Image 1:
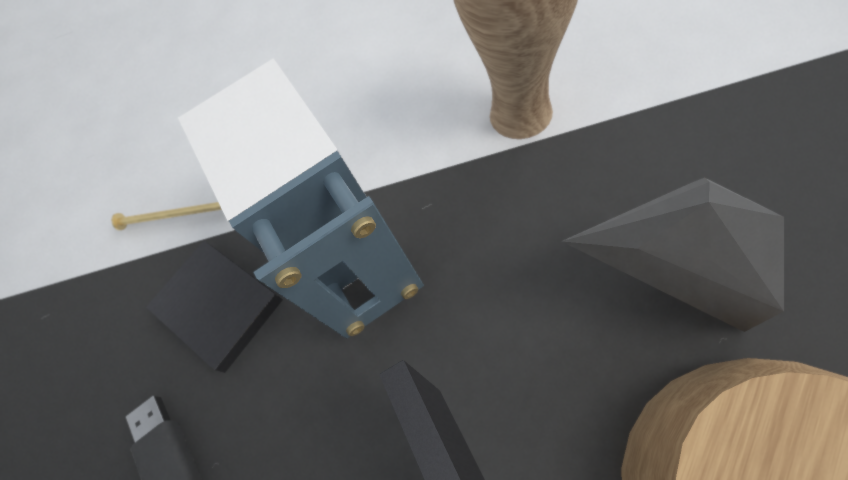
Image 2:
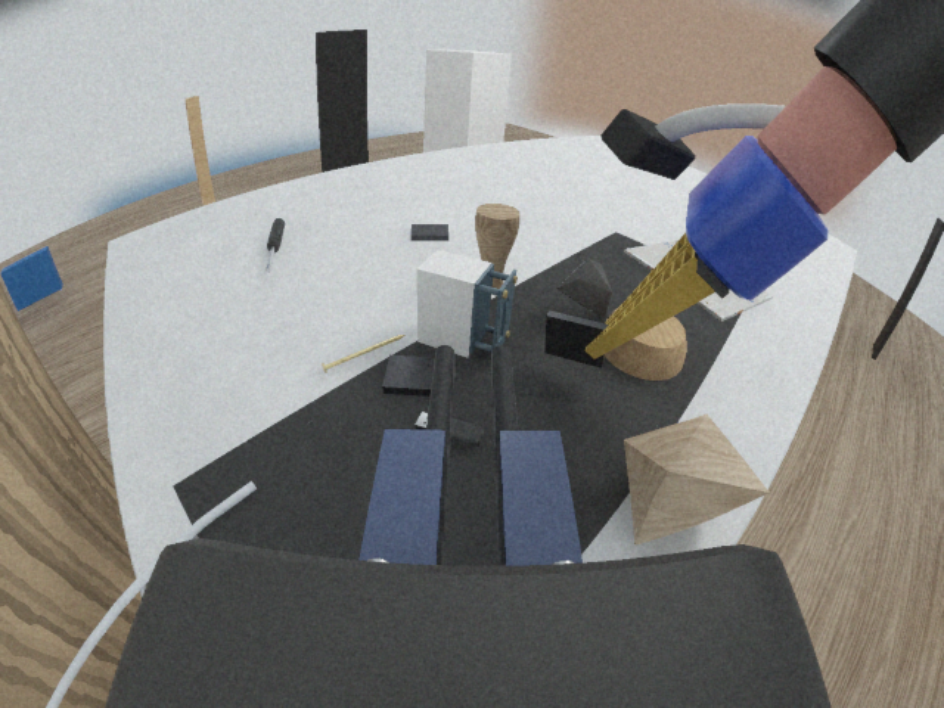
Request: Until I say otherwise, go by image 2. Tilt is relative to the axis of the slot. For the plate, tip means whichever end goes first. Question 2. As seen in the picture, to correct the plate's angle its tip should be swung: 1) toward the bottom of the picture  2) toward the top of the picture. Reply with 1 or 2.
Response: 2
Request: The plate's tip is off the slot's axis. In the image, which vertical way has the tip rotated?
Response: Down
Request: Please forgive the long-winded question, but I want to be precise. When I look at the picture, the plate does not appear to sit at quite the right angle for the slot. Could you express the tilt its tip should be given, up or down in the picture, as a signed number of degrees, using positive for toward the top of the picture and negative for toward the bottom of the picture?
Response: +3°
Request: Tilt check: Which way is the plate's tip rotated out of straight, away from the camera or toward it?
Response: The tip is rotated 8° away from the camera.
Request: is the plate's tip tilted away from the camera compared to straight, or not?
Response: yes
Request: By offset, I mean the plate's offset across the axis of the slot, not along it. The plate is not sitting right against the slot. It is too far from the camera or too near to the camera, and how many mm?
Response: Too far from the camera, by 1.7 mm.
